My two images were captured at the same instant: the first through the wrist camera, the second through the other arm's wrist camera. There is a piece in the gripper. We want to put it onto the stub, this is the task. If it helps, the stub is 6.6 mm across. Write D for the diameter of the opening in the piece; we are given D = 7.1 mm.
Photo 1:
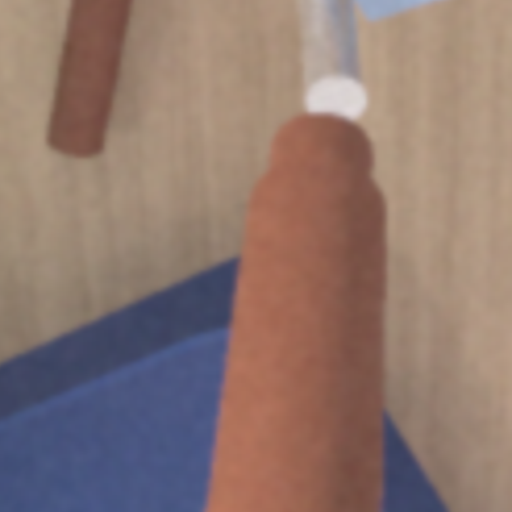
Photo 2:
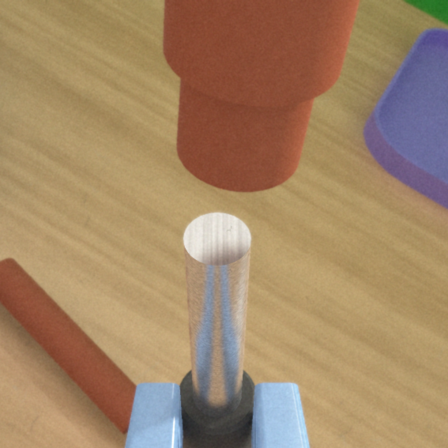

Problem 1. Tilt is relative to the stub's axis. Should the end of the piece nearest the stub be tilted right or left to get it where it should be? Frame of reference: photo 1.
left
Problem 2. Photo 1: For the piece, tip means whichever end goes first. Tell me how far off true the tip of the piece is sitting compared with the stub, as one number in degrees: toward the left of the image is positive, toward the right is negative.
-5°
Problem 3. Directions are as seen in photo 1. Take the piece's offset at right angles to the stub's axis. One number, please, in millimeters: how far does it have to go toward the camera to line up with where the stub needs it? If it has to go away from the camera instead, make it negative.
-1.1 mm
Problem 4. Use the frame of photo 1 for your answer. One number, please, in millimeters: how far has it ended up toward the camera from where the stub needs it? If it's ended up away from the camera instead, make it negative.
+1.1 mm
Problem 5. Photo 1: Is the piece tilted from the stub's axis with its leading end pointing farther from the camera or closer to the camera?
Farther
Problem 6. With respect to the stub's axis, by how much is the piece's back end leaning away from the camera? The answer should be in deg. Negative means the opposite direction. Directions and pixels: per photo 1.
-3
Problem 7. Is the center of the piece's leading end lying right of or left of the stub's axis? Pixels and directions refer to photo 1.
Left
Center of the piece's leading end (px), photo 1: (321, 153)
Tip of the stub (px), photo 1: (336, 100)
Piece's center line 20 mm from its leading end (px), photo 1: (312, 277)
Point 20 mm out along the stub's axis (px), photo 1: (349, 219)
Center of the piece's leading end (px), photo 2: (238, 151)
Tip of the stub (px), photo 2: (217, 238)
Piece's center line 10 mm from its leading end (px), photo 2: (252, 51)
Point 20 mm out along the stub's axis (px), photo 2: (217, 71)
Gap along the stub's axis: 10.3 mm
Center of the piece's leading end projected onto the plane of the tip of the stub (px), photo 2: (235, 226)
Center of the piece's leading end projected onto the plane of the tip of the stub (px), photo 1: (316, 95)
